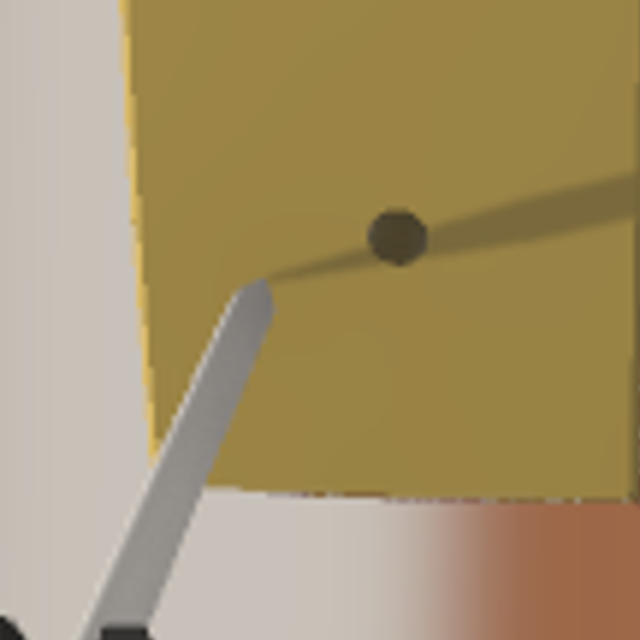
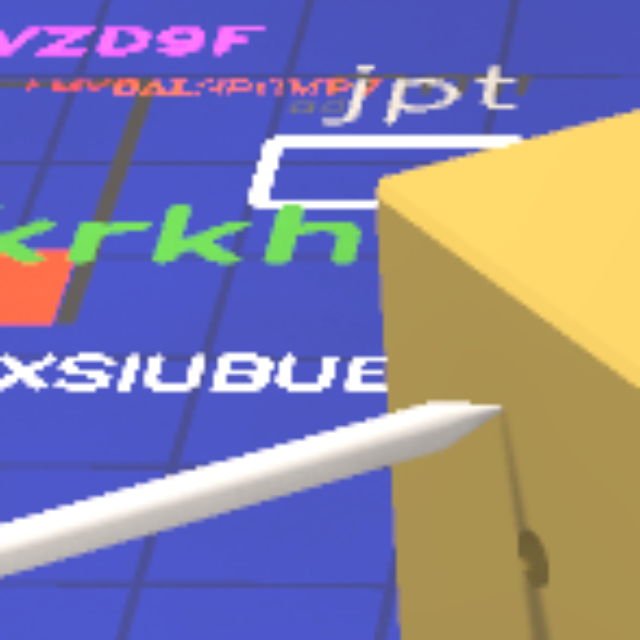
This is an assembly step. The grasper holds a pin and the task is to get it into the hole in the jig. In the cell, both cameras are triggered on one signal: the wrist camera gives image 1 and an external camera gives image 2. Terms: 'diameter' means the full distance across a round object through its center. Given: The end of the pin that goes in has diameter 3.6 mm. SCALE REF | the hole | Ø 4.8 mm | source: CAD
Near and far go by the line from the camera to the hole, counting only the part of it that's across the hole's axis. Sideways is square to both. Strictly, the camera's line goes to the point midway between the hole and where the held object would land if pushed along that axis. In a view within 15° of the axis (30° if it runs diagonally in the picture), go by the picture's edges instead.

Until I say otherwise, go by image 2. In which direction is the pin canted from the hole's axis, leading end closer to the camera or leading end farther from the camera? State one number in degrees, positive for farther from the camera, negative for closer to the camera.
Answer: 0
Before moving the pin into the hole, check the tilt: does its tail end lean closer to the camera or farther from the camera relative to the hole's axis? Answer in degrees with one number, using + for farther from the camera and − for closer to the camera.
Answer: 0
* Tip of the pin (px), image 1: (263, 281)
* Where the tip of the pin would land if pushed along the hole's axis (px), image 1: (264, 280)
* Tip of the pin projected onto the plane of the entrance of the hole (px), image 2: (501, 407)
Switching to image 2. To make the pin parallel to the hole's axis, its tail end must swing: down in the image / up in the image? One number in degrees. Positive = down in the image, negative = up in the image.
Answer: 0
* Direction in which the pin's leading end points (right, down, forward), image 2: [0.87, -0.31, 0.38]
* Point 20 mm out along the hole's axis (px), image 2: (298, 629)
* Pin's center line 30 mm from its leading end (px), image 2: (140, 511)
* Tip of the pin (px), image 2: (500, 408)
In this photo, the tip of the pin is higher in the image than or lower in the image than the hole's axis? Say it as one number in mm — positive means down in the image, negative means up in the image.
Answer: -11.5
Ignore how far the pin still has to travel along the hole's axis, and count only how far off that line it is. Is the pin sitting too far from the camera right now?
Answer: No
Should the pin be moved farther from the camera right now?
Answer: Yes
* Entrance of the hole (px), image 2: (533, 558)
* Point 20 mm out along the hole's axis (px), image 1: (368, 341)
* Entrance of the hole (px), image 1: (397, 237)
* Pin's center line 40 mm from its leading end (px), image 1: (157, 527)
